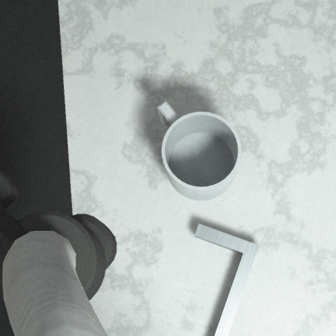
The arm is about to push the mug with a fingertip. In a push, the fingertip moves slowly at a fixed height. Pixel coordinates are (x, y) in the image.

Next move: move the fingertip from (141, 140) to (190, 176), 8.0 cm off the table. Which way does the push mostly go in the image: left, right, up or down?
right

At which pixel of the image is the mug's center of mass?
(198, 155)

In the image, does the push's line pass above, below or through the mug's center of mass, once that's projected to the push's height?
Below it

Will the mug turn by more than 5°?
Yes.
